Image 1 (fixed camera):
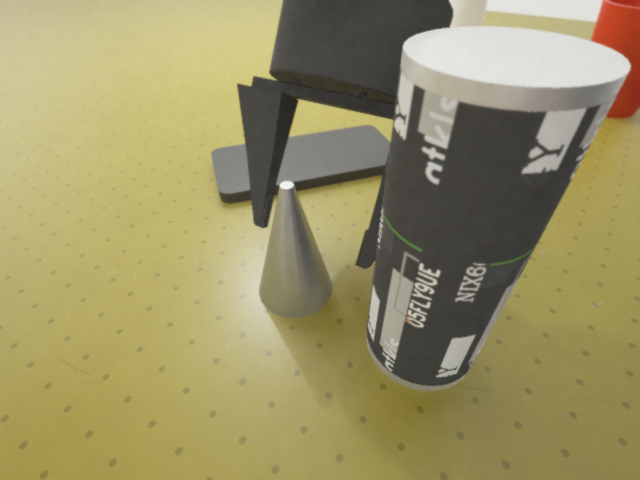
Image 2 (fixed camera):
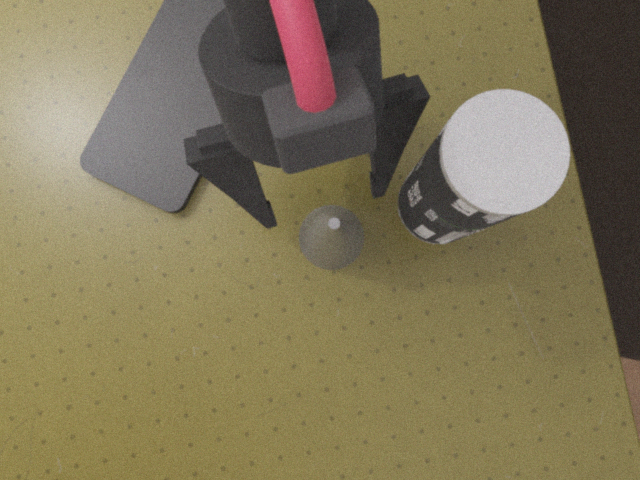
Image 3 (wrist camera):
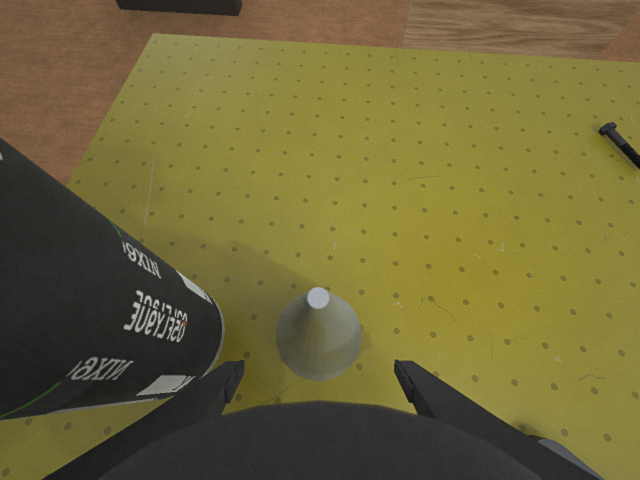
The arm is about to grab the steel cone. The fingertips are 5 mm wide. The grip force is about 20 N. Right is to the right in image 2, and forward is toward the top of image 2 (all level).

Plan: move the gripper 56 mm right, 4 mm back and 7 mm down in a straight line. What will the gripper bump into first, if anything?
The can
